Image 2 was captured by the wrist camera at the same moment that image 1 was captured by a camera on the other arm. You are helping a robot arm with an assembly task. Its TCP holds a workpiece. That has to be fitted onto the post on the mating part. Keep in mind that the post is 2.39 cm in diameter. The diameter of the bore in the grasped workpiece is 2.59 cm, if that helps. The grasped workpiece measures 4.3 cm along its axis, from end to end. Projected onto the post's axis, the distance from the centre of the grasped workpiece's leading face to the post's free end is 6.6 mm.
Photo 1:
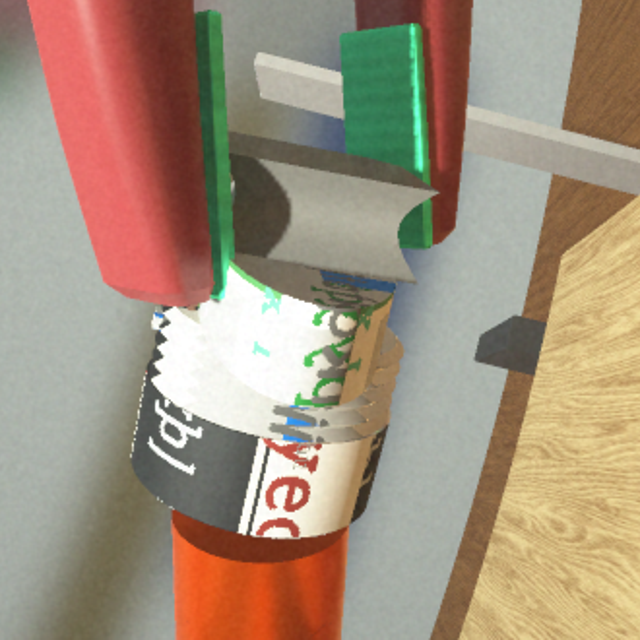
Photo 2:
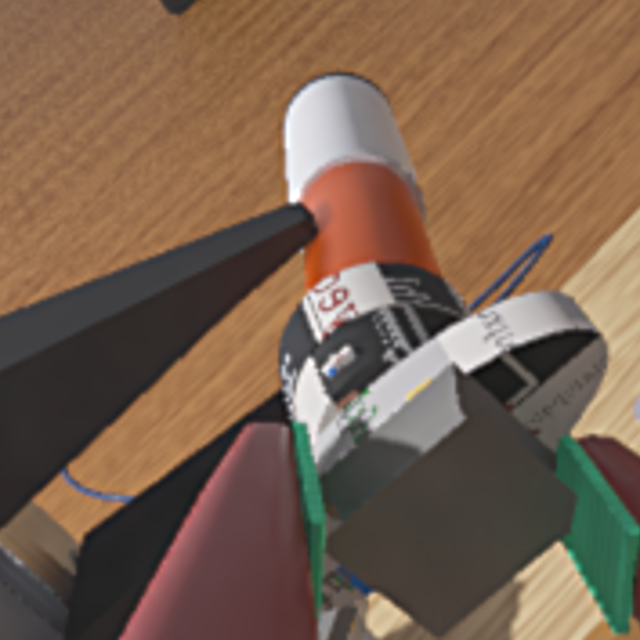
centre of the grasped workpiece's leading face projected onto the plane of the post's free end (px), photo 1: [249, 517]
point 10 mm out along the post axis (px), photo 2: [390, 361]
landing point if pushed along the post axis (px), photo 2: [372, 332]
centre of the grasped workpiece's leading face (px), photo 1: [250, 476]

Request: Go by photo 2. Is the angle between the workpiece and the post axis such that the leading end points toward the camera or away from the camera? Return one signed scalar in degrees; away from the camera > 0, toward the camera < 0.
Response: -8

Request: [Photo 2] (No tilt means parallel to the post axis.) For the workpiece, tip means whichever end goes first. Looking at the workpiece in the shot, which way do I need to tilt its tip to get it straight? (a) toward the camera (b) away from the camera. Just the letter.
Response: b

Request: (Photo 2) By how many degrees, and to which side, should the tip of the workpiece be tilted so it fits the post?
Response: 8° to the right

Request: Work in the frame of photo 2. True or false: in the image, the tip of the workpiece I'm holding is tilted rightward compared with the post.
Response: False
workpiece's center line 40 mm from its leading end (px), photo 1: [313, 181]
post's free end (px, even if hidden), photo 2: [384, 334]
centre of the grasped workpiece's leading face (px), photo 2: [376, 350]
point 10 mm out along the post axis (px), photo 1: [262, 450]
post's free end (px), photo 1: [260, 513]

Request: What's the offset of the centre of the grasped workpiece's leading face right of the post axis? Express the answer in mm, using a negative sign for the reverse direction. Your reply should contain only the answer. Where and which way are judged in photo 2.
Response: -1.7

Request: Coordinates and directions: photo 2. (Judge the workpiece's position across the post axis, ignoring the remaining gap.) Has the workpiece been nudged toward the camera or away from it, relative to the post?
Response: Toward it

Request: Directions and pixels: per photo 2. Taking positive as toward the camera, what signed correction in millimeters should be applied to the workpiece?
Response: -0.7 mm

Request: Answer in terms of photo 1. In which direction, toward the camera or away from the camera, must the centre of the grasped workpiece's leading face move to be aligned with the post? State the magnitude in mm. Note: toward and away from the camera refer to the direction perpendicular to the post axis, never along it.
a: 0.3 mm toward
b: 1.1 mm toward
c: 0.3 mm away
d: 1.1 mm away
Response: d

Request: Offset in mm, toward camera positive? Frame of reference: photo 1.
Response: 1.1 mm

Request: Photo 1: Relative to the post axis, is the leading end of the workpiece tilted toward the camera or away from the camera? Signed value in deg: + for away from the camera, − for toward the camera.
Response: -3
